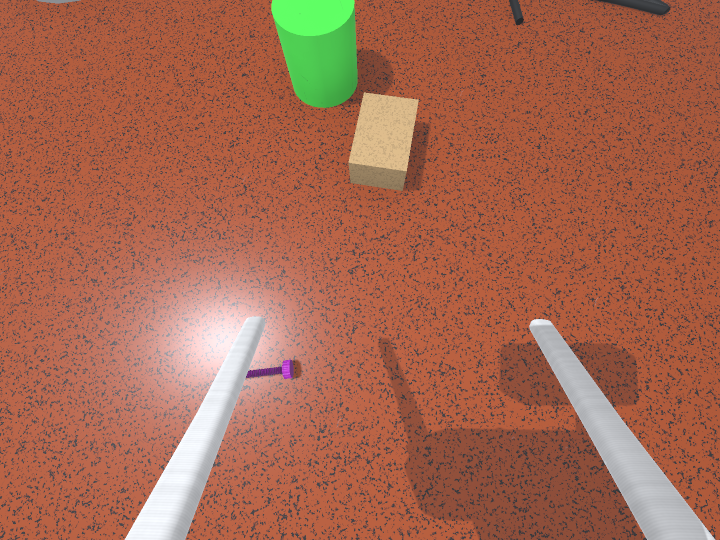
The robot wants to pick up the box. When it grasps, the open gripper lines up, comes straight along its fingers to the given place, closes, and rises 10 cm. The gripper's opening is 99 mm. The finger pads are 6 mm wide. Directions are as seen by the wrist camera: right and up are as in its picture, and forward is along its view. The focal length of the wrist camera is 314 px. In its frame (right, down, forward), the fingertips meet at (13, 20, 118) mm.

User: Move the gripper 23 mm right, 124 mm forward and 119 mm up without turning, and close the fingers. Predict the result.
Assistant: It's held firmly, and lifts cleanly.
